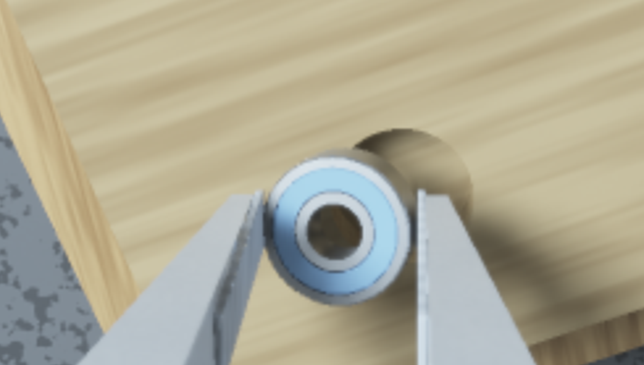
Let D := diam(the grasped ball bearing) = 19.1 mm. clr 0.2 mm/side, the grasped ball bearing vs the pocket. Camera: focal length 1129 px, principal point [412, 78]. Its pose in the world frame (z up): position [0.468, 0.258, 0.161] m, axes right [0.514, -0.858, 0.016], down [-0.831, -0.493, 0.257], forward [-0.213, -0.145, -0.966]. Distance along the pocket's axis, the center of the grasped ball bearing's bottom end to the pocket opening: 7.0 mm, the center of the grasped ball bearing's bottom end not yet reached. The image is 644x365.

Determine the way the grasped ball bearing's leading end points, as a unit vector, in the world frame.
[-0.03, -0.26, -0.97]
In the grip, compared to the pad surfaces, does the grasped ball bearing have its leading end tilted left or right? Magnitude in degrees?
right, 11°
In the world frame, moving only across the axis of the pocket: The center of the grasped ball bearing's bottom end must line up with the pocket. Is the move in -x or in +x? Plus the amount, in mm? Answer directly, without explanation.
+x, 4.1 mm
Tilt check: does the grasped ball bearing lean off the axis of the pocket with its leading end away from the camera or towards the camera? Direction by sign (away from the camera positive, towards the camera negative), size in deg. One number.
9
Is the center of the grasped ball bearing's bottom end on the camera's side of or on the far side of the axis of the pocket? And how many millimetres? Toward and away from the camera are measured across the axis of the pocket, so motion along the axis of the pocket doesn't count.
far side, 0.9 mm
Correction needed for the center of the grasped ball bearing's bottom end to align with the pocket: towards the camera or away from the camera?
towards
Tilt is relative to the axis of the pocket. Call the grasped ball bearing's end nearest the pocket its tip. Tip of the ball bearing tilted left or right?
Right
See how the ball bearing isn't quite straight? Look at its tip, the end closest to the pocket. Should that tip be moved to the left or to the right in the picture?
Left
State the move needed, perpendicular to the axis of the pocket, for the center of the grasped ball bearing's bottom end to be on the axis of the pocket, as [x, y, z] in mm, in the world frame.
[4.1, -5.8, 0.0]
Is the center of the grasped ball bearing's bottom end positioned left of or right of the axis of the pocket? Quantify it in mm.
left, 7.1 mm
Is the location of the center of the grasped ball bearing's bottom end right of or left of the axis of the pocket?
left
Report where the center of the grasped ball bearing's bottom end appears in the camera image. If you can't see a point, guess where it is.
[347, 220]
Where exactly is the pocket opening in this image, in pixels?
[401, 197]
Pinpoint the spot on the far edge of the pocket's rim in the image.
[398, 263]
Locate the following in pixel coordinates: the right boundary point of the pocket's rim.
[473, 200]
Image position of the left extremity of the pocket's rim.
[329, 194]
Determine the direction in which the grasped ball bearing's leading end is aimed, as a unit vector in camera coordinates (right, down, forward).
[0.19, -0.09, 0.98]
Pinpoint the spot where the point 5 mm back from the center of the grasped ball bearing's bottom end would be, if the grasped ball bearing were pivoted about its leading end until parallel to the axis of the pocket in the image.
[345, 235]
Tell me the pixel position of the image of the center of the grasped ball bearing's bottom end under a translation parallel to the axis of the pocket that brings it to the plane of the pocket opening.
[349, 201]
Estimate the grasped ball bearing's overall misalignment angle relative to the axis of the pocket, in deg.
15°
